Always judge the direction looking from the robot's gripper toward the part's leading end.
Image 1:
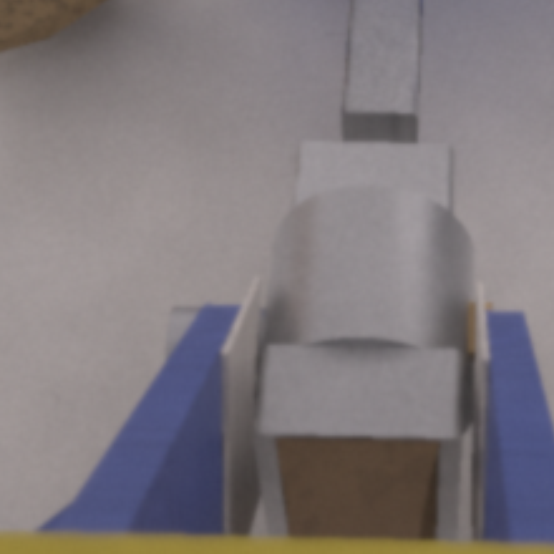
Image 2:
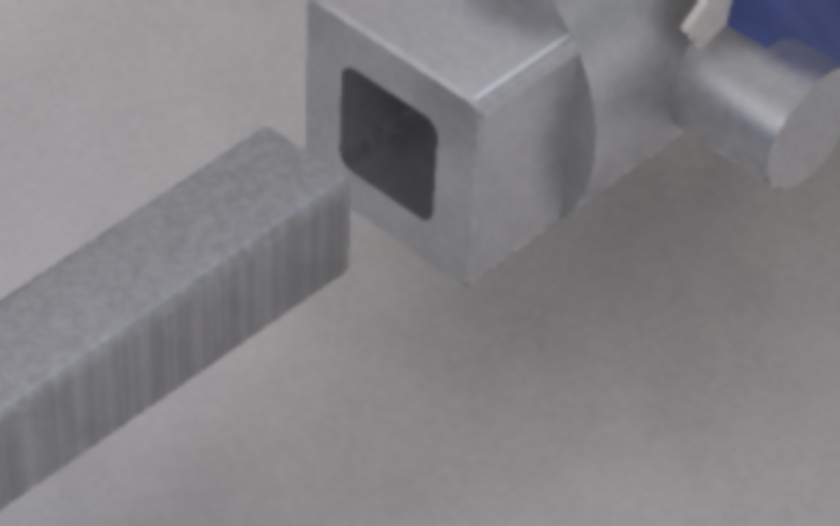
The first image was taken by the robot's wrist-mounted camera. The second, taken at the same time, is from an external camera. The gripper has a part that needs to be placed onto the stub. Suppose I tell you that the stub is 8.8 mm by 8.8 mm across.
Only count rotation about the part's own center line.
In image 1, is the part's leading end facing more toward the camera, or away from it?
away
